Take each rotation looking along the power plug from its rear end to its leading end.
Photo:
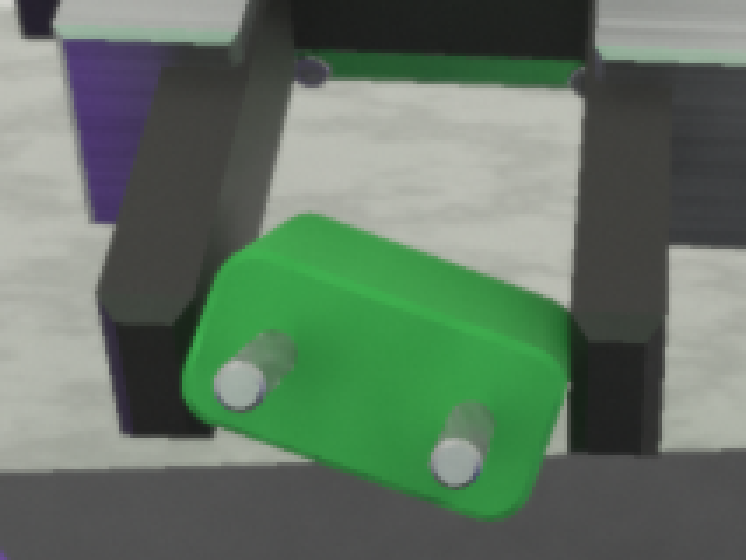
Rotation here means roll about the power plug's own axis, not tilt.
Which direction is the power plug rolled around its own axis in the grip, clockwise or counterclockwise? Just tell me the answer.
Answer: Counterclockwise
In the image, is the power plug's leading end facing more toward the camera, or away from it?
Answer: Toward
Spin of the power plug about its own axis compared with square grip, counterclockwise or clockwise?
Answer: Counterclockwise
